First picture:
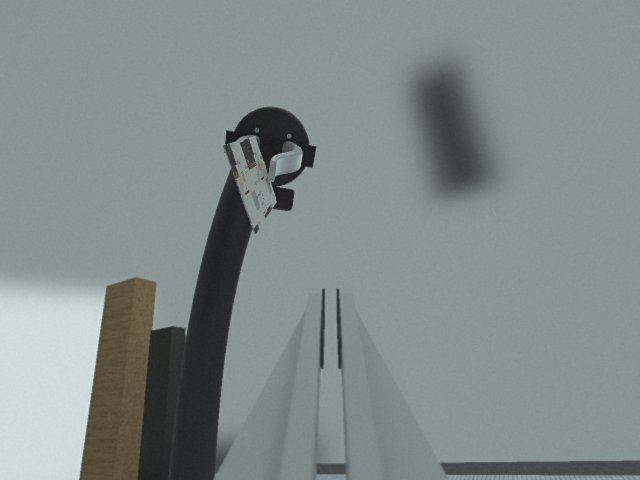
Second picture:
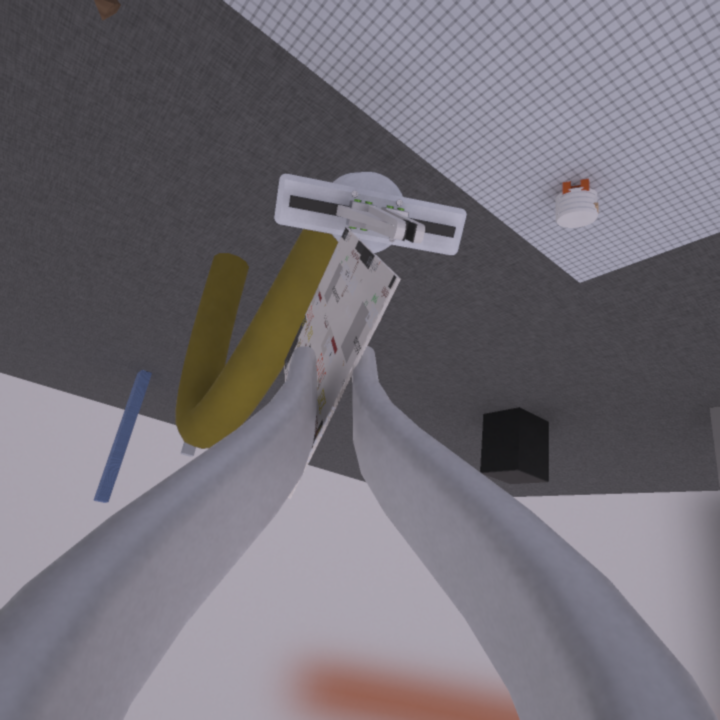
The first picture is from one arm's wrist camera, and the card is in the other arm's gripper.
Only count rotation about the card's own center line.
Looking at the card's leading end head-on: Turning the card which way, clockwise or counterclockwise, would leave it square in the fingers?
Clockwise
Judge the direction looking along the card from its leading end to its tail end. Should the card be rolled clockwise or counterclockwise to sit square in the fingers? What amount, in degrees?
26.0 deg clockwise
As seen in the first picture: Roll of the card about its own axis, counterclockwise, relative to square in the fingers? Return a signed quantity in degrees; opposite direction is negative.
26.0
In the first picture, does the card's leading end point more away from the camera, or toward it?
Toward
